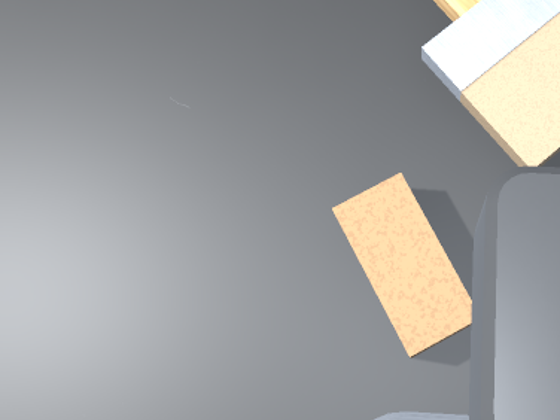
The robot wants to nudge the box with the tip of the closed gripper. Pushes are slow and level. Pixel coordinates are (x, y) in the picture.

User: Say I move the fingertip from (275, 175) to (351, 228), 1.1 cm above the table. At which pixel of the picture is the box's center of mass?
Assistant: (406, 266)

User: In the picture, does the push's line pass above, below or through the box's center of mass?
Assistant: Through it

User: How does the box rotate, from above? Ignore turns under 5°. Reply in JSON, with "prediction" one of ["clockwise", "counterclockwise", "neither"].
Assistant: {"prediction": "neither"}
